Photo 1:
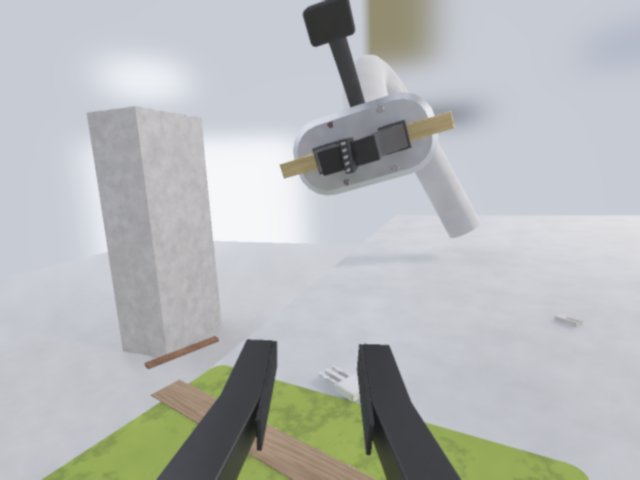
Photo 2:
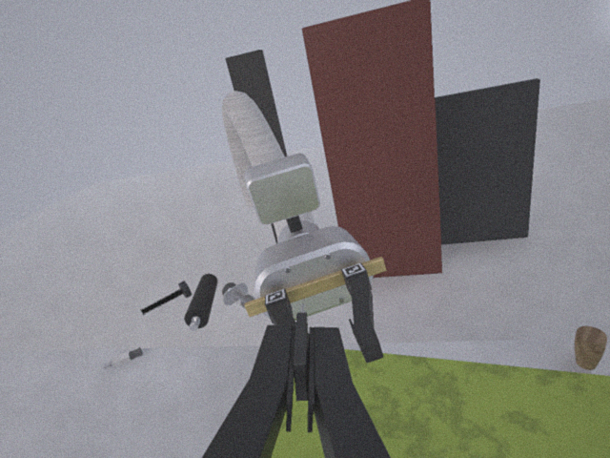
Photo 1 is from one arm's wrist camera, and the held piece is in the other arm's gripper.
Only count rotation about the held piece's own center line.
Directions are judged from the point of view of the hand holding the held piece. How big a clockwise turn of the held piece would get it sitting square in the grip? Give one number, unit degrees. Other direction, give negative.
5
